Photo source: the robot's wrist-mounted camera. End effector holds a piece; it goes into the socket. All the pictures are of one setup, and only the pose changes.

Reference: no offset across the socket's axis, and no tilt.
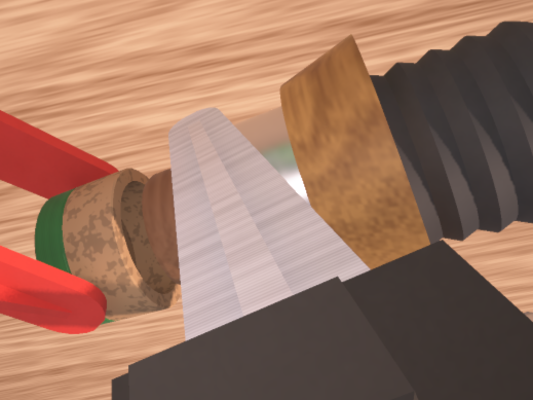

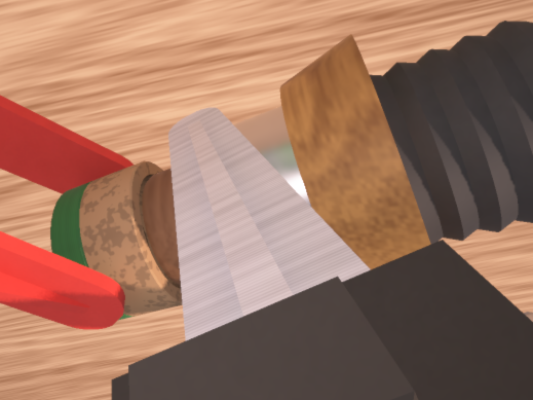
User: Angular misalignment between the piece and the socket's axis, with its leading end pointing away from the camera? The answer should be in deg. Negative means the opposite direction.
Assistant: 0
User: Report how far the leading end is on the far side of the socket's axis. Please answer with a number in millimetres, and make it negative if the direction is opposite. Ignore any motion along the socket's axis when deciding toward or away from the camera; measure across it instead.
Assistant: 0.0
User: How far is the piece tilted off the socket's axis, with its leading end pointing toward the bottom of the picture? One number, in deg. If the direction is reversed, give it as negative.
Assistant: 0
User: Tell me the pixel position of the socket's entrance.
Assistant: x=169, y=230

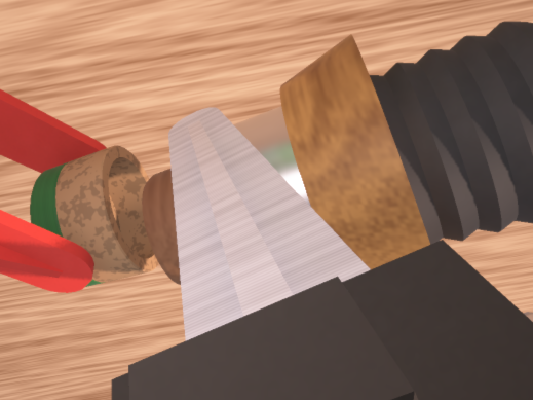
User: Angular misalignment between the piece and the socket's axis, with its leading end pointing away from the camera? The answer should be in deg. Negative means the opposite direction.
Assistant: 1
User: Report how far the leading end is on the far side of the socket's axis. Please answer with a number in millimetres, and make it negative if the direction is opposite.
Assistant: -12.6
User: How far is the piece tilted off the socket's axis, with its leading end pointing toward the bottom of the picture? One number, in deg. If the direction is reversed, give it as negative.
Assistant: 2
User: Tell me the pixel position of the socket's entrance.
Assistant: x=135, y=207

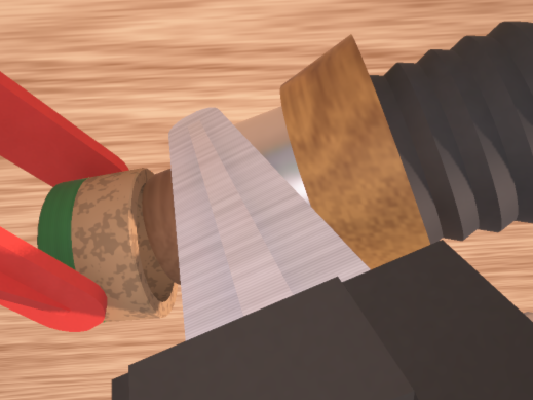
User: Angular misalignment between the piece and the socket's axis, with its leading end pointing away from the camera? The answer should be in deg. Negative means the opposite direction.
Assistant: 7
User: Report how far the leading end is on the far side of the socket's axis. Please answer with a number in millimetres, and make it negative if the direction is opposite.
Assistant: 2.6
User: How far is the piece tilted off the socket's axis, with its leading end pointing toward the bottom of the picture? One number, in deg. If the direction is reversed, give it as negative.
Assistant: 9
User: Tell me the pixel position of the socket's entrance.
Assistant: x=157, y=241
